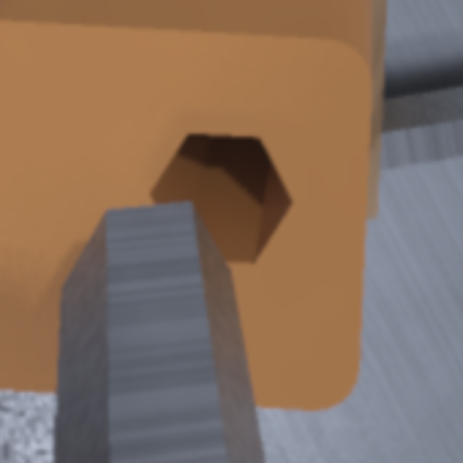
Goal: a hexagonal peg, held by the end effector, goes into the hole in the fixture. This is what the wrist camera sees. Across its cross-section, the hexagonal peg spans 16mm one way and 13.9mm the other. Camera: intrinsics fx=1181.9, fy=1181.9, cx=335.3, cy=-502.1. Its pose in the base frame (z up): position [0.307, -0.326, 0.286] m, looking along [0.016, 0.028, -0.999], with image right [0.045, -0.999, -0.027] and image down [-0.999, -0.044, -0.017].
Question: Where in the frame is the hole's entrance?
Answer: (221, 198)
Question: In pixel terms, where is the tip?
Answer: (146, 272)
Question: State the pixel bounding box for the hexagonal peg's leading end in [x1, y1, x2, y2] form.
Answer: [79, 208, 212, 336]
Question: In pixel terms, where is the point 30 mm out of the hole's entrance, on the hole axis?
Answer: (179, 393)
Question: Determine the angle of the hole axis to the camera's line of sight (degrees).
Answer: 30.3
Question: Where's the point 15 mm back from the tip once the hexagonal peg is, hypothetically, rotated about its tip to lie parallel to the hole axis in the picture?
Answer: (113, 386)
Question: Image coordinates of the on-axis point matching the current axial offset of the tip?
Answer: (194, 322)
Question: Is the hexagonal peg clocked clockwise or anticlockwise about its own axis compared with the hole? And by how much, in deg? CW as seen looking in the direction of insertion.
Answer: 1.4° anticlockwise
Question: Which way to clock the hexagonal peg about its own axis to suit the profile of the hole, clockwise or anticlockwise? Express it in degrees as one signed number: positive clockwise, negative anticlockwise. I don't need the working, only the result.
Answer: 1.4
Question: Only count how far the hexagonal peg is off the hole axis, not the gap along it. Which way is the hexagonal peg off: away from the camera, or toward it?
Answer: toward
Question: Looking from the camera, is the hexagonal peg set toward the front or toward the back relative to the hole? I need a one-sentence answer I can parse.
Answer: It is set toward the front.
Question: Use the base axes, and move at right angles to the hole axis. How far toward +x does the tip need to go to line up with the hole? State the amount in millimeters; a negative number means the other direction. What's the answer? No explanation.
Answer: -5
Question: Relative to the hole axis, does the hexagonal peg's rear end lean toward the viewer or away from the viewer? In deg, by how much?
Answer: 3.5° toward
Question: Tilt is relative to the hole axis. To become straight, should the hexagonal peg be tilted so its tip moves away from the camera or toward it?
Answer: It should be tilted so its tip moves toward the camera.
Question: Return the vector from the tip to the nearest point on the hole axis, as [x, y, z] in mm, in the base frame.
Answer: [-4.5, -4.8, 0.0]
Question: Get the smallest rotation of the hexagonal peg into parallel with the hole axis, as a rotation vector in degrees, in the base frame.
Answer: [-13, -1, 0]
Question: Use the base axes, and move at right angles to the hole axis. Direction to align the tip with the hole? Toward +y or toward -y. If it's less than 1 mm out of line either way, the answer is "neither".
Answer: -y
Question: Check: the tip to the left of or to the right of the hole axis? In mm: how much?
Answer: 6 mm left
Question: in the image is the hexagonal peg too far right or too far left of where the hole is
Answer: too far left
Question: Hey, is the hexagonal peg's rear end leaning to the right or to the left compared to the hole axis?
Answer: right
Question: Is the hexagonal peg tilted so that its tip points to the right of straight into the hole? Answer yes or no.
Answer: no
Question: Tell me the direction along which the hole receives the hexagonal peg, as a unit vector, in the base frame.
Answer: [0.00, 0.00, -1.00]
